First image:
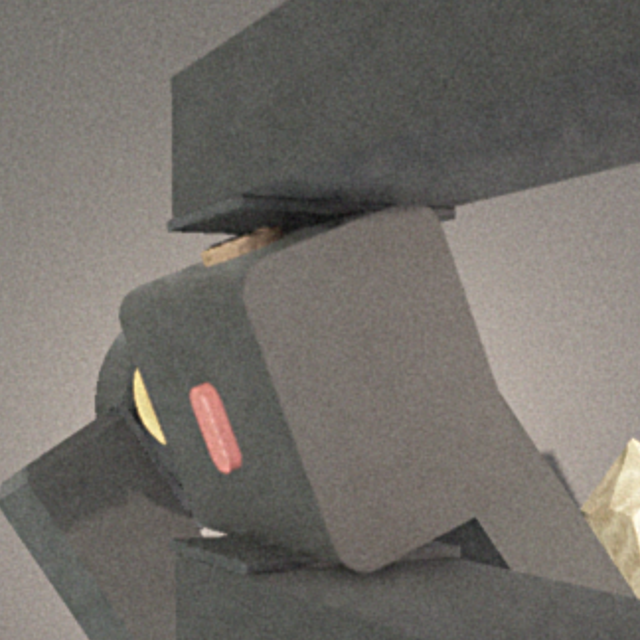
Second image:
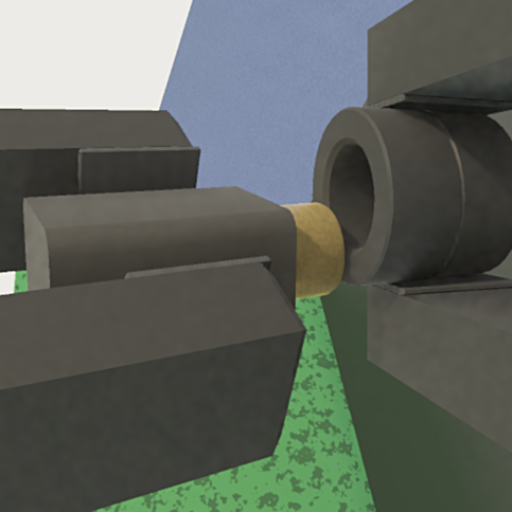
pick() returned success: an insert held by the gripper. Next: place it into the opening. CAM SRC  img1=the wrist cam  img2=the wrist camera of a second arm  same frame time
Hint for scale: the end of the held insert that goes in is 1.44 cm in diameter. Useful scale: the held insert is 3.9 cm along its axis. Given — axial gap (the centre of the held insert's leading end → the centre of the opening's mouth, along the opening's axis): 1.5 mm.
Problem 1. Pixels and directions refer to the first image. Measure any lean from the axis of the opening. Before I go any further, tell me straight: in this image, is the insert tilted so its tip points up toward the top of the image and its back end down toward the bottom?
Yes

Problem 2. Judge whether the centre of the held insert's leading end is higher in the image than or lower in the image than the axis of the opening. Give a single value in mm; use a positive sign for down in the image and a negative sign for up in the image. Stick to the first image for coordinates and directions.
-2.2

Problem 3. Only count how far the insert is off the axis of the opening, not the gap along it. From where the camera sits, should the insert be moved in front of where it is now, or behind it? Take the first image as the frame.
behind

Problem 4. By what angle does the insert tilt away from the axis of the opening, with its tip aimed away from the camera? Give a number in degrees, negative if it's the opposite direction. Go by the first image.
1
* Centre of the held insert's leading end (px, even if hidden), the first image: [198, 385]
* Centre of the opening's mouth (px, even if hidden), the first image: [277, 391]
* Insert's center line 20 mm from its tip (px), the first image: [280, 384]
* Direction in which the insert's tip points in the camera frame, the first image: [-0.41, 0.02, 0.91]
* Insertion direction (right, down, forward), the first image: [-0.40, 0.10, 0.91]
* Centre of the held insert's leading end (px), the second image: [323, 248]
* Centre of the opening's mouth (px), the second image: [346, 196]
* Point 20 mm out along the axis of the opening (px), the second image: [211, 200]
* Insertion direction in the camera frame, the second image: [0.85, -0.02, 0.52]
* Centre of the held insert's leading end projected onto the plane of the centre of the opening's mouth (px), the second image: [332, 247]
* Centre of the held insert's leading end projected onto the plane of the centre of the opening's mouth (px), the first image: [192, 386]

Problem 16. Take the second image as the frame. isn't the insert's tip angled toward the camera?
no

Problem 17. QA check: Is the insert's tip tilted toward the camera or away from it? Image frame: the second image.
The tip is tilted 4° away from the camera.
